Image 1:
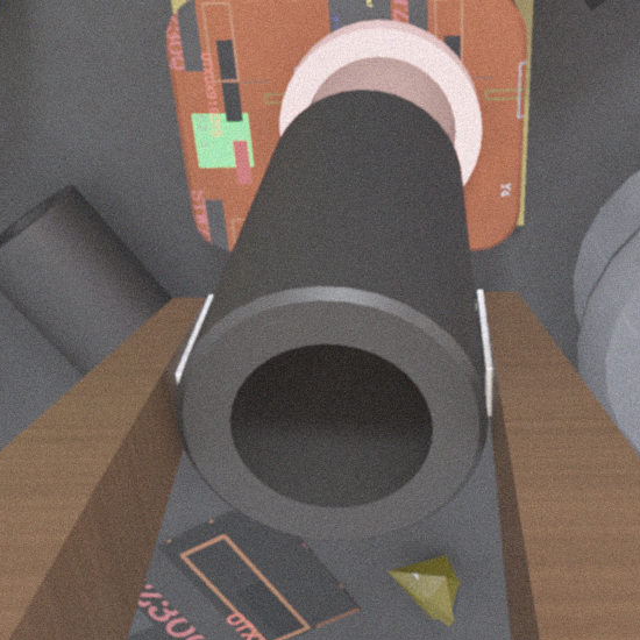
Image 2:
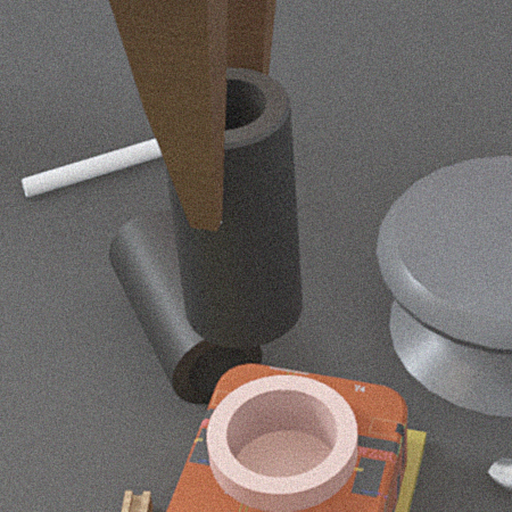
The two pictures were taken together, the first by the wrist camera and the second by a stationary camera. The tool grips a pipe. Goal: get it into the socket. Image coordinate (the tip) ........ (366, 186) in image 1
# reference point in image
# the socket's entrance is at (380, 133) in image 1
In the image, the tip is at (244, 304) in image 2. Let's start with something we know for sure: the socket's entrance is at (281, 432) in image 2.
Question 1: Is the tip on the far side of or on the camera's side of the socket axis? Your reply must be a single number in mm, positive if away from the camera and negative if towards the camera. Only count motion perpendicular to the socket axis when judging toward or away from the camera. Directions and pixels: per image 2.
+3

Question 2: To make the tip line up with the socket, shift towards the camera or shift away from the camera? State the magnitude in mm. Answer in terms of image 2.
towards, 3 mm

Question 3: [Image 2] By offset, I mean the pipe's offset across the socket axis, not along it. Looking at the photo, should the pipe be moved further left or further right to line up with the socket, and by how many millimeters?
Further right, 9 mm

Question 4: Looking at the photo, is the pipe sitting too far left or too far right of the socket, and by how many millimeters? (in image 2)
Too far left, 9 mm
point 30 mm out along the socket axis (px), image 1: (375, 174)
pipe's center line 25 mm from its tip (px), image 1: (358, 239)
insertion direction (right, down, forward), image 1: [0.00, -0.52, 0.85]
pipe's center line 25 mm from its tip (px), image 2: (238, 247)
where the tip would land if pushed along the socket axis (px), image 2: (256, 427)
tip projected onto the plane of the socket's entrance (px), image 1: (378, 98)
